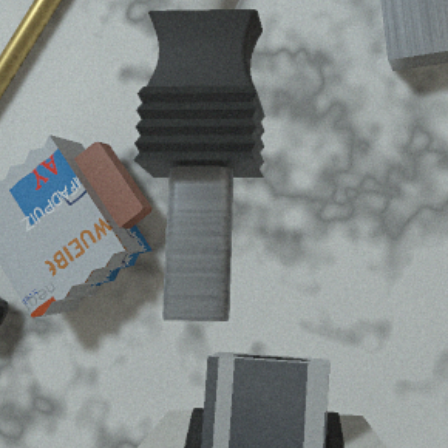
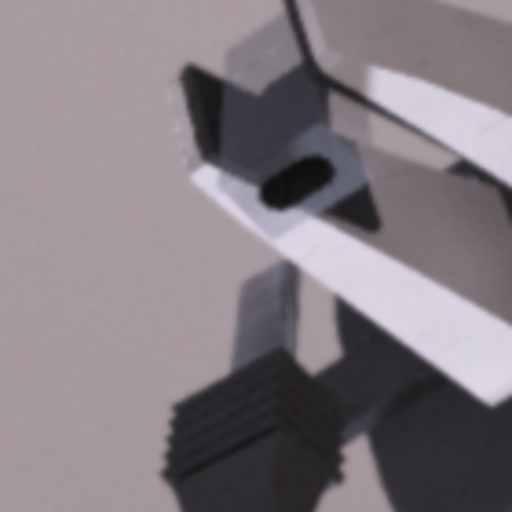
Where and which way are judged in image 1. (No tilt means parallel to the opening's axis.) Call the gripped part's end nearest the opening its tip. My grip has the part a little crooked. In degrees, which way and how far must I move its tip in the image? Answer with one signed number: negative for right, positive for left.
2°
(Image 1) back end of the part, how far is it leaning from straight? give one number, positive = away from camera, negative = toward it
+3°
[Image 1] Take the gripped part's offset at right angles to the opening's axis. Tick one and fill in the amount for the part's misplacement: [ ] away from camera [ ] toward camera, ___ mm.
Toward camera, 5.2 mm
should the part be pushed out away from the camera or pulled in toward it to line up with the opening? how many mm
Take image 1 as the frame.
pushed out away from the camera, 5.2 mm
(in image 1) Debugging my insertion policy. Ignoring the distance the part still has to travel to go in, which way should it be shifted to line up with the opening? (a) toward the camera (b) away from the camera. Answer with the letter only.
b
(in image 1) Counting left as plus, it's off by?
9.8 mm
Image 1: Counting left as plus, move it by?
-9.8 mm
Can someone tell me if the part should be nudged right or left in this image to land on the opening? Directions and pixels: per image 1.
It should be nudged right.
